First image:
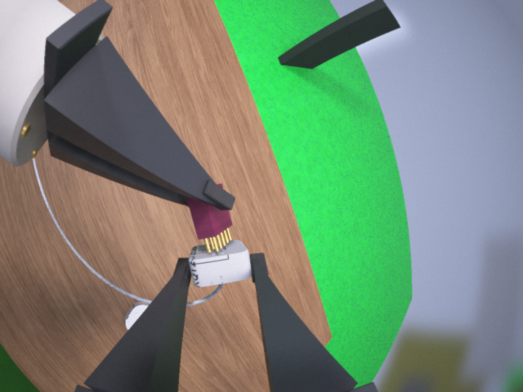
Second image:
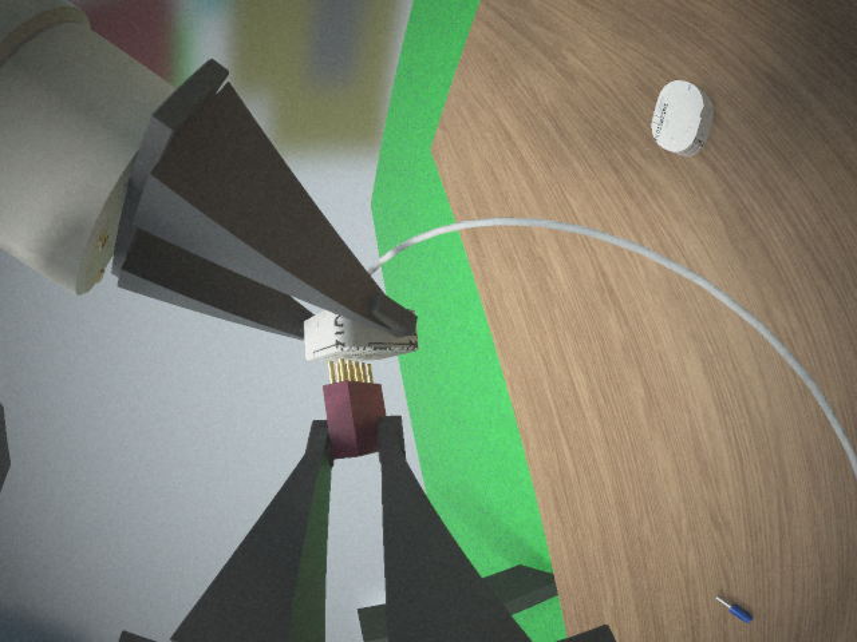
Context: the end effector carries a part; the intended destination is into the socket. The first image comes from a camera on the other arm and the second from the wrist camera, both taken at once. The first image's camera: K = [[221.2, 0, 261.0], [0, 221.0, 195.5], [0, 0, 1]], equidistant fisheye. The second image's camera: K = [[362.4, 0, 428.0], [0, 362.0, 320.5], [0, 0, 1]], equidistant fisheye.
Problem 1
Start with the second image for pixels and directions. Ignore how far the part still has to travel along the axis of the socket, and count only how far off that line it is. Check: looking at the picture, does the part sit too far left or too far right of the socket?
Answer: Too far left
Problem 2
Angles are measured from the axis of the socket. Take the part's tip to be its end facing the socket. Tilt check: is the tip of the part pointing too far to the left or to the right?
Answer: left
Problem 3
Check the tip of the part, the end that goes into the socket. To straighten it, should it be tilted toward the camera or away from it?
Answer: Toward the camera
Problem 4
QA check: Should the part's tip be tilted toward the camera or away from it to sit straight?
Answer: The tip should be tilted 6.0° toward the camera.
